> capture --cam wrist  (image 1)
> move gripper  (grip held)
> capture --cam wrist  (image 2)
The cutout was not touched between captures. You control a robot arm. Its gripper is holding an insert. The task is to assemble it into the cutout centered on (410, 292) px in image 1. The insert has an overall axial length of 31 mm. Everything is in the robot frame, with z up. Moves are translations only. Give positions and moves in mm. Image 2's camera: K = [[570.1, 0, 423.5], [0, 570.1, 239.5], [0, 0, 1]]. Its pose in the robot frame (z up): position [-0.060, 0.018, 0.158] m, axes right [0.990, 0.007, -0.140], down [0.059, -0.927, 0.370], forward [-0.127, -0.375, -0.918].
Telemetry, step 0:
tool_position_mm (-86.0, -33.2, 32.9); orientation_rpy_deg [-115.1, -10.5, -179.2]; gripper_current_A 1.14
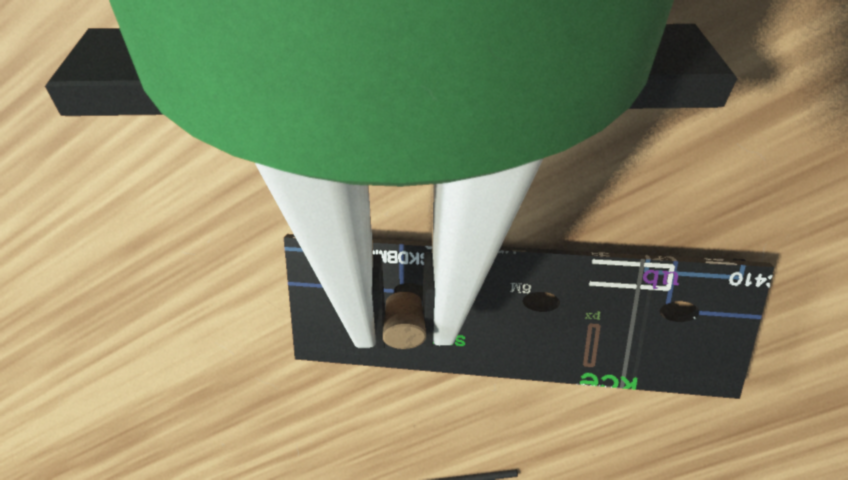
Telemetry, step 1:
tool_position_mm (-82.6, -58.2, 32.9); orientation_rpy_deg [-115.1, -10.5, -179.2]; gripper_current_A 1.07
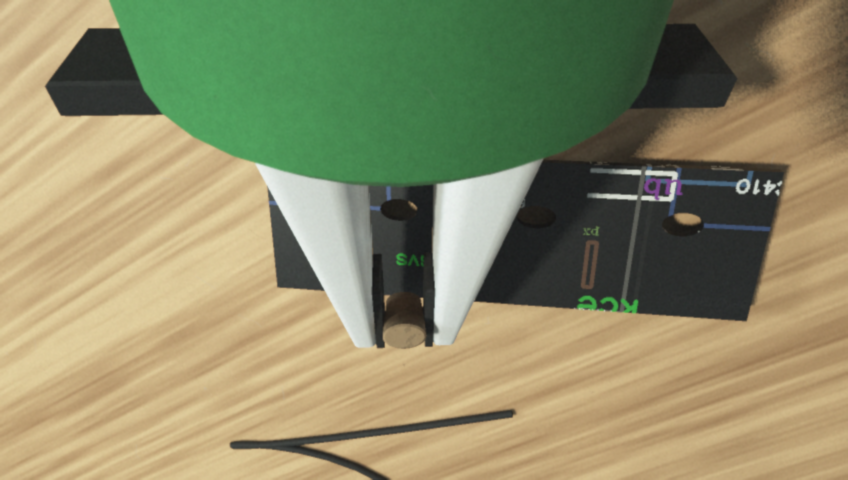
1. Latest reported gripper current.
1.07 A
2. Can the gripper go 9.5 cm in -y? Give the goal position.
(-82.6, -153.2, 32.9)
